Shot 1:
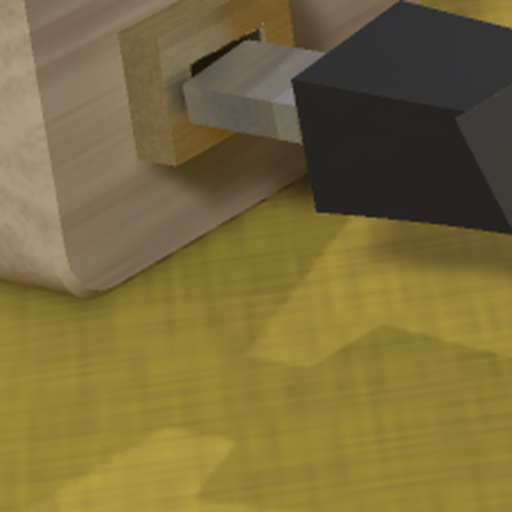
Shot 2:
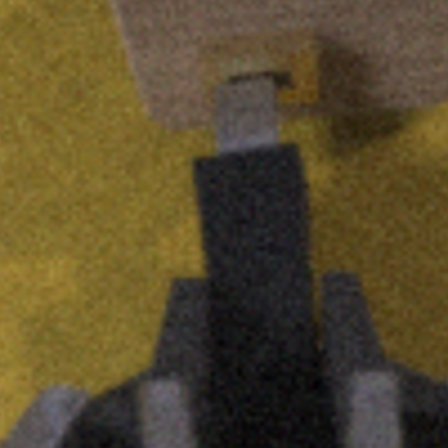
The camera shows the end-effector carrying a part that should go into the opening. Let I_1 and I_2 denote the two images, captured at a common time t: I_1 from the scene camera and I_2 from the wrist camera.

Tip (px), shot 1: x=216, y=80
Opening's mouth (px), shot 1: x=230, y=68
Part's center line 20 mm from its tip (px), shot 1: x=361, y=106
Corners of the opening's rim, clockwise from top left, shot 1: x=192, y=66, x=262, y=28, x=267, y=70, x=198, y=108
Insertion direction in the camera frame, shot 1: [-0.78, -0.19, 0.59]
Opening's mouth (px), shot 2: x=261, y=82
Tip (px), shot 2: x=244, y=87
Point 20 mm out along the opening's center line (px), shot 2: x=267, y=169
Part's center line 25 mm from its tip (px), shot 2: x=253, y=198
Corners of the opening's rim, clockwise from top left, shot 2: x=228, y=77, x=291, y=71, x=292, y=87, x=231, y=93
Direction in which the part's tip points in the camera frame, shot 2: [-0.09, -0.93, 0.36]
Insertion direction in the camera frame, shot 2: [-0.07, -0.92, 0.38]
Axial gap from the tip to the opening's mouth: 1 mm
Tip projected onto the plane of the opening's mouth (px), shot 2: x=244, y=84
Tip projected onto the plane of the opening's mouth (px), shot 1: x=212, y=79
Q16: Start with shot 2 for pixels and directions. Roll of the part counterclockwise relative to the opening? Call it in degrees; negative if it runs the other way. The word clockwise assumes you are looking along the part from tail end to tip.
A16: +5.2
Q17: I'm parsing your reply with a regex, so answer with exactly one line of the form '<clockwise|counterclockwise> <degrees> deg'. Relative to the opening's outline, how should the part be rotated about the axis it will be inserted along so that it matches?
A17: clockwise 5.2 deg
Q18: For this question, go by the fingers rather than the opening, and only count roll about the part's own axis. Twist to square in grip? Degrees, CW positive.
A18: +9.1°
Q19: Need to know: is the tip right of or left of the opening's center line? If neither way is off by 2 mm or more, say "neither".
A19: Left
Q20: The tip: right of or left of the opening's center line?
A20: Left
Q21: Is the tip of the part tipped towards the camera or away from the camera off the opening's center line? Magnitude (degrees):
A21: 0.8° towards
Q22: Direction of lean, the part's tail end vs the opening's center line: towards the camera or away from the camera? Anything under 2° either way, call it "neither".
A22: neither
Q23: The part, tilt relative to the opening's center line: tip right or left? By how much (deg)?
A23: 1.1° left
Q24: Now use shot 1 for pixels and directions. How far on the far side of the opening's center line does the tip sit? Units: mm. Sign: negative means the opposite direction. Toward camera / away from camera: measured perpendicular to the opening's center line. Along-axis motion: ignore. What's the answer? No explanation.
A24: -3
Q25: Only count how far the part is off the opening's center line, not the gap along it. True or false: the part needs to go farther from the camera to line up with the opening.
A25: True
